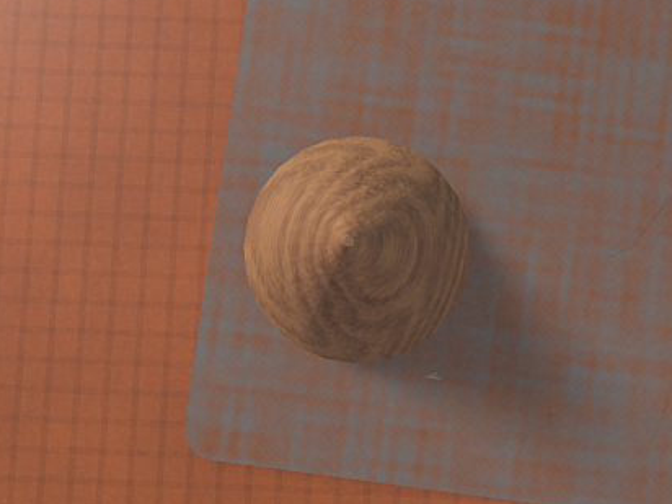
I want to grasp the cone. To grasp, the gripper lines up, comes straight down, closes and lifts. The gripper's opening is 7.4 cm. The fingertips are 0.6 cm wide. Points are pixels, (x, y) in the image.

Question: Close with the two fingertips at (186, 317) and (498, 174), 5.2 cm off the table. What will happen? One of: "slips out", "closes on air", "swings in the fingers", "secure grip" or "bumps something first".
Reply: closes on air
